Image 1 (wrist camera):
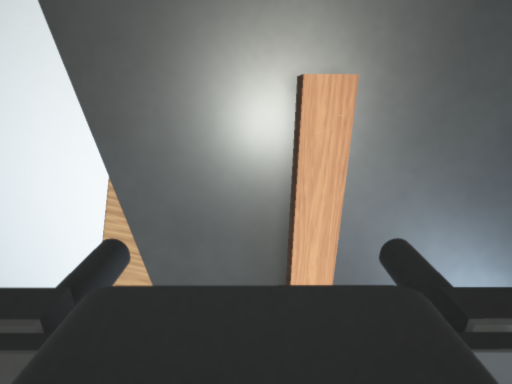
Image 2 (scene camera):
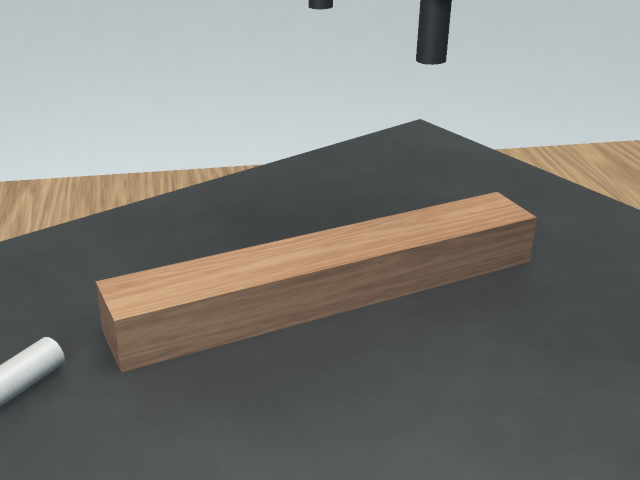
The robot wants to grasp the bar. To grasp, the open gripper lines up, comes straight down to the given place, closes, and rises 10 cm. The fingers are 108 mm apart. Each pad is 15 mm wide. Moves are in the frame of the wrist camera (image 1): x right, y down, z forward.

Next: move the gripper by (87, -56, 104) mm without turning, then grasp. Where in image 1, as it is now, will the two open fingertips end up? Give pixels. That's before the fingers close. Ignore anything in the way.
(296, 155) and (429, 155)

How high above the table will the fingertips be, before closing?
13 mm

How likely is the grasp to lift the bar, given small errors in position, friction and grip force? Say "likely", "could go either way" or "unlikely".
could go either way
